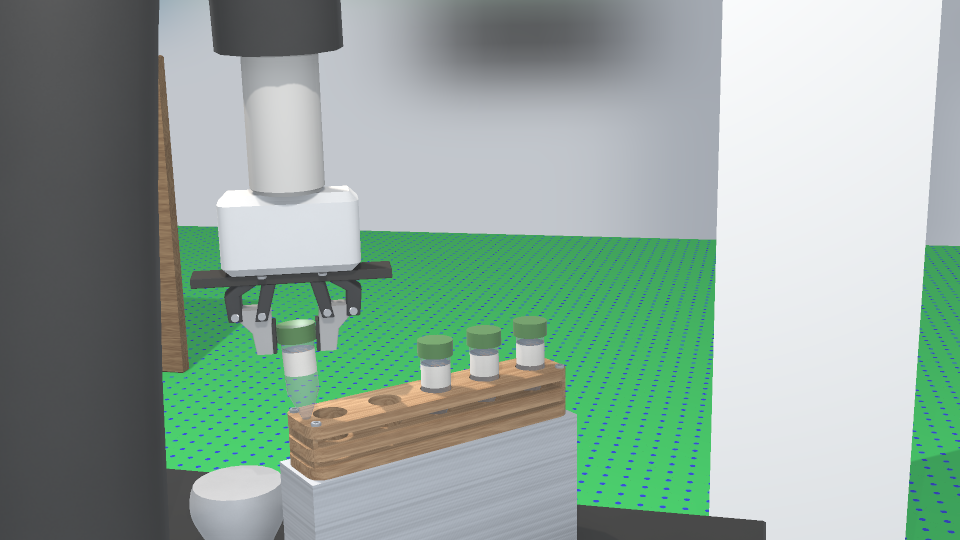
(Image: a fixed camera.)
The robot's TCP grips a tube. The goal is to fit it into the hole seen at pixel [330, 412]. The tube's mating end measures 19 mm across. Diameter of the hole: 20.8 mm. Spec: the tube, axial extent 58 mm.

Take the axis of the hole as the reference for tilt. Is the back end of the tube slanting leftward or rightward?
It slants leftward.

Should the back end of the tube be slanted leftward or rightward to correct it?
It should be slanted rightward.

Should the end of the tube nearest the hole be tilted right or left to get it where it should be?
left

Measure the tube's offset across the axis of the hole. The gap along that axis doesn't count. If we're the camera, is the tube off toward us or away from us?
toward us

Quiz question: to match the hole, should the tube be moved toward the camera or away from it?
Away from it

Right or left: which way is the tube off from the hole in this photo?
It's off to the left.
